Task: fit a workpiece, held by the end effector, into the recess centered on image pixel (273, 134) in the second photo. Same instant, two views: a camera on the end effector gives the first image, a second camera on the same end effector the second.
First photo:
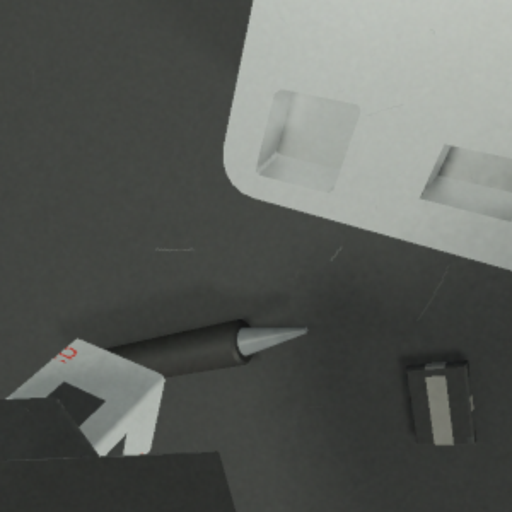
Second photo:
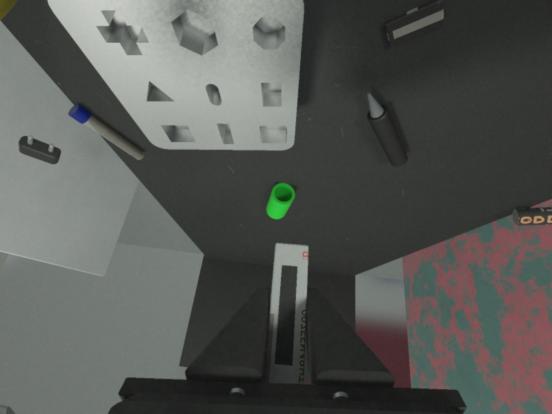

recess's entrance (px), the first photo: (304, 142)
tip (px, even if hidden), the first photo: (115, 394)
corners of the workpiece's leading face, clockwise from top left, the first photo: (80, 340), (163, 375), (148, 446), (74, 410)
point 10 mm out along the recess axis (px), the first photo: (285, 160)
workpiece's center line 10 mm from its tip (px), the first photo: (83, 425)
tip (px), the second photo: (291, 247)
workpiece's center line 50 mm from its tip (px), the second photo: (285, 348)
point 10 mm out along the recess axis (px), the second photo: (273, 147)
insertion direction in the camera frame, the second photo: [0.03, -0.92, 0.39]
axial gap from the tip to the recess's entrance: 79.7 mm
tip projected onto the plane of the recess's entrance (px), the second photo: (291, 132)
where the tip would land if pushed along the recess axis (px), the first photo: (299, 201)

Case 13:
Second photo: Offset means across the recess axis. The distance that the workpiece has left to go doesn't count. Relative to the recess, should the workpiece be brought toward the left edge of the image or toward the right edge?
It should be brought toward the left edge.

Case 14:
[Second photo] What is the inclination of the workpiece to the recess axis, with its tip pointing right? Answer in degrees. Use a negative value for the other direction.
3

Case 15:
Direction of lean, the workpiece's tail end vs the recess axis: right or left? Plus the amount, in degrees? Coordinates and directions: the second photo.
left, 3°

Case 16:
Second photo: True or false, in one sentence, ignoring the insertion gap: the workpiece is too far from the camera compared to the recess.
False, it is not too far from the camera.
